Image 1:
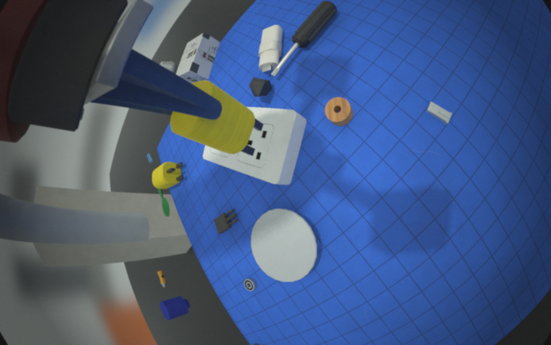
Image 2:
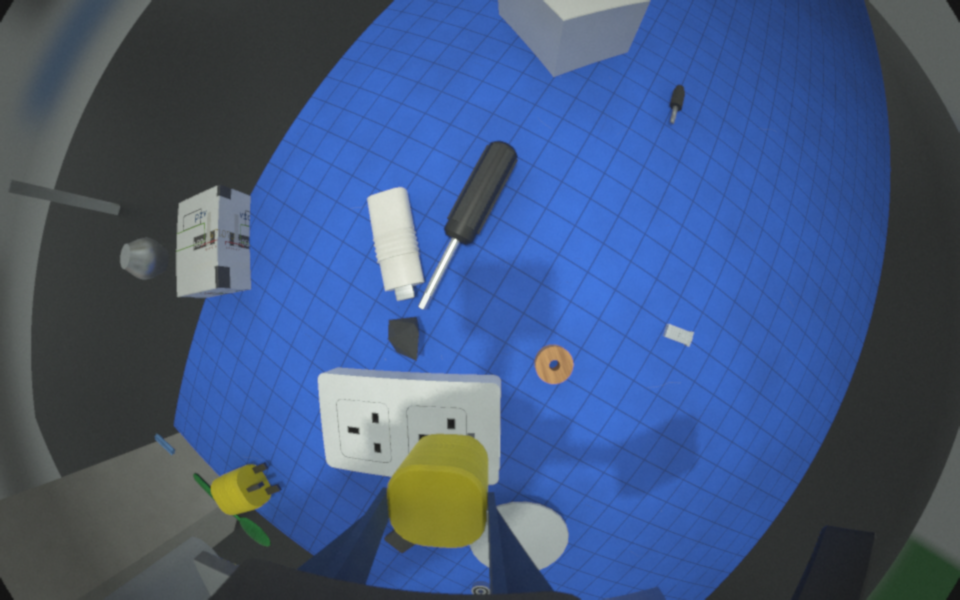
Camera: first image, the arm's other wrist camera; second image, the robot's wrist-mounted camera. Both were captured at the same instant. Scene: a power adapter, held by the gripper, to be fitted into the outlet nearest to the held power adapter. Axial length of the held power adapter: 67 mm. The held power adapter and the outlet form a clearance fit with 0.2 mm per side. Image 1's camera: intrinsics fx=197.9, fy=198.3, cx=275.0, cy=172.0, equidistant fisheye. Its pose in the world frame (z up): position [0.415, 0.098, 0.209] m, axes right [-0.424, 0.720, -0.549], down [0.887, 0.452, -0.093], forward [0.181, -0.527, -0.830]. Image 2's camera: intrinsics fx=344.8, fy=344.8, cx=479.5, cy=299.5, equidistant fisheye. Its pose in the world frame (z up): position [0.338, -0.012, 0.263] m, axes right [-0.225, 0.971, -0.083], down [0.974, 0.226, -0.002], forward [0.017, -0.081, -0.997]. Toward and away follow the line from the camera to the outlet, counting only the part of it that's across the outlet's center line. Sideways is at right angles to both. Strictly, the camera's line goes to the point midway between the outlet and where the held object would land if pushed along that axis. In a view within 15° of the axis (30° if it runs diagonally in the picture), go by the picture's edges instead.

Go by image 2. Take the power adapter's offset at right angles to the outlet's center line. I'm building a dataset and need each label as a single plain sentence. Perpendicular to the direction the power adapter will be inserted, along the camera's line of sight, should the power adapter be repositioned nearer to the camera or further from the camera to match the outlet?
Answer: It should be repositioned further from the camera.
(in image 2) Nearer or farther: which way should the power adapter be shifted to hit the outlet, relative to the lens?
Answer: Farther
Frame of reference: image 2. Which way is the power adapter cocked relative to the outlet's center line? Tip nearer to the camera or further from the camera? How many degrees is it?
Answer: Further, 7°
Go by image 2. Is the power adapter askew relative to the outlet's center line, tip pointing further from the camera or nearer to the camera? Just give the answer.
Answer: Further
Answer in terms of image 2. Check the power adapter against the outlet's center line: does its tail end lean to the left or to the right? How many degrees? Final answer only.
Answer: 0°
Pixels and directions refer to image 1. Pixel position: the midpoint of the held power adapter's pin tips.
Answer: x=248, y=138
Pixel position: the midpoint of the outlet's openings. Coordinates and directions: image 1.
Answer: x=254, y=143
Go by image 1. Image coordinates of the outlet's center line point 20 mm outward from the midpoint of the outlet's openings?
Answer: x=240, y=139
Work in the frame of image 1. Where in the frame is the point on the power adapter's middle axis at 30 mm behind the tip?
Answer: x=225, y=125
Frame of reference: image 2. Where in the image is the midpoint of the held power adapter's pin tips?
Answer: x=454, y=455
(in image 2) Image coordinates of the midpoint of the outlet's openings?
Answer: x=436, y=438
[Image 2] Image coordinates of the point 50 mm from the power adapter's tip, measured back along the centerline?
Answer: x=441, y=493
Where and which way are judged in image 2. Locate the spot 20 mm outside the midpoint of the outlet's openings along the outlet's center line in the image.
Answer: x=429, y=451
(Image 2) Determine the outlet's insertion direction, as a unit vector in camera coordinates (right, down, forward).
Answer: [0.08, 0.00, 1.00]
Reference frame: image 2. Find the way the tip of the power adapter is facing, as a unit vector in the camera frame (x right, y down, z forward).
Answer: [0.04, 0.11, 0.99]
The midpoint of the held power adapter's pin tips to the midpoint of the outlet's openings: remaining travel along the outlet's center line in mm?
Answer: 26.6 mm
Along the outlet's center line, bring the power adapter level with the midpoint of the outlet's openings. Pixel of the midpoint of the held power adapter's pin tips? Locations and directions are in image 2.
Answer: x=460, y=437
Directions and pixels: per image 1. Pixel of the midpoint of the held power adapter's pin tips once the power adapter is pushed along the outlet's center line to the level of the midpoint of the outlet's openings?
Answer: x=266, y=144
